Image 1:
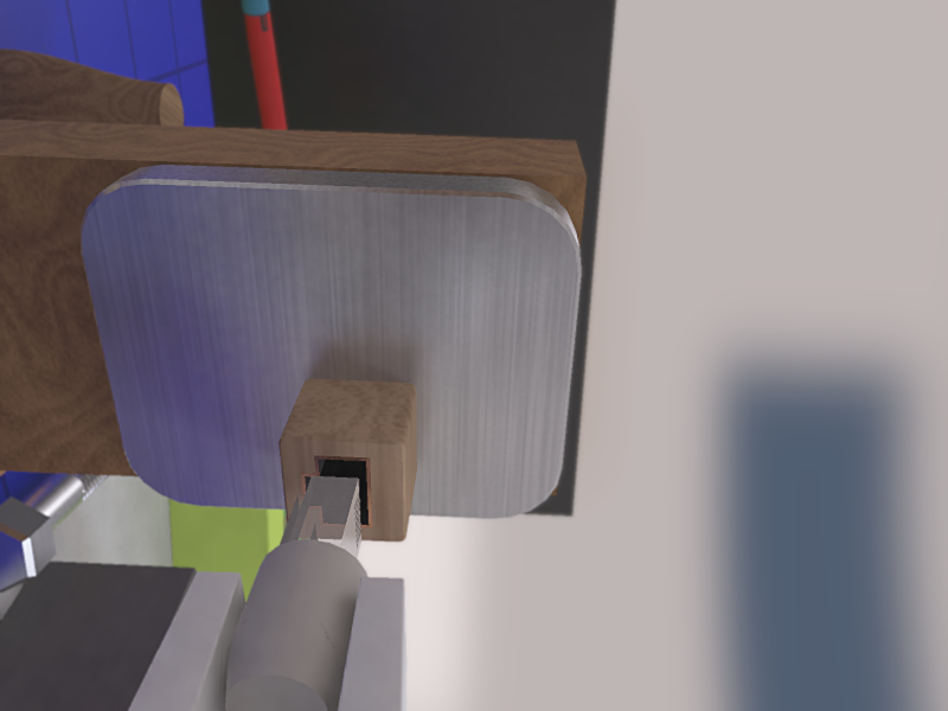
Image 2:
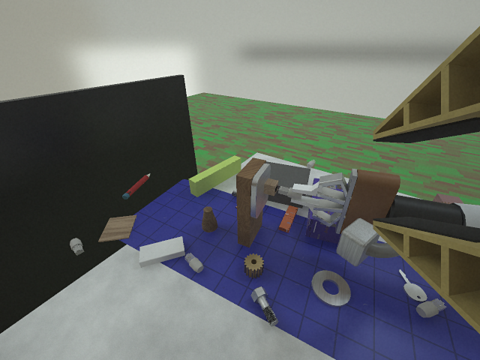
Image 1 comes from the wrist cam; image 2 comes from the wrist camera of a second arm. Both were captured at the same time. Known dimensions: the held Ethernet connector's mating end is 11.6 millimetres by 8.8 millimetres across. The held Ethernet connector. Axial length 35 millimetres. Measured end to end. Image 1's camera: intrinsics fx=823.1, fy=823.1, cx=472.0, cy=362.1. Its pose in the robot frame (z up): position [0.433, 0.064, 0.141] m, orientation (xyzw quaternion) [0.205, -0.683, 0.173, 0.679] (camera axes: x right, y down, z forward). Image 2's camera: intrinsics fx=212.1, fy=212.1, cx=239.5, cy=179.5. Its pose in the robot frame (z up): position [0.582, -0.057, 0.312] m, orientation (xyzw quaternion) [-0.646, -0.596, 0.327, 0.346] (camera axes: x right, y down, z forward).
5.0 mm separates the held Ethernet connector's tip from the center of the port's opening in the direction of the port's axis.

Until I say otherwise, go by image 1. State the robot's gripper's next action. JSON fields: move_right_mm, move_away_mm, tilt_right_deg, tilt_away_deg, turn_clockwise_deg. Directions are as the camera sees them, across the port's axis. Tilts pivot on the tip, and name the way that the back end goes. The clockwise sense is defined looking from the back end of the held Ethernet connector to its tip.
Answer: {"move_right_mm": 0.3, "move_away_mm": 1.0, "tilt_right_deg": 0, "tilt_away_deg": 0, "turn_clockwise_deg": 0}
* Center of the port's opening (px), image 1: (344, 492)
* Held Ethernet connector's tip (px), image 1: (337, 508)
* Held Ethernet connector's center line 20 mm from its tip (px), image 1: (307, 612)
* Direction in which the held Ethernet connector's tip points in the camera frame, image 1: [0.04, -0.48, 0.88]
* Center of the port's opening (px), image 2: (276, 188)
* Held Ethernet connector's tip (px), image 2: (279, 189)
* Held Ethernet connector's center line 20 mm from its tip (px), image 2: (292, 192)
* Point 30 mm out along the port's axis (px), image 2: (295, 193)
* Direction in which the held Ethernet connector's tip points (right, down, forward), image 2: [-0.90, -0.24, 0.37]
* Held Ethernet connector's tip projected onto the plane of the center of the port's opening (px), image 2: (276, 188)
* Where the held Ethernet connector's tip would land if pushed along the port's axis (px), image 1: (343, 487)
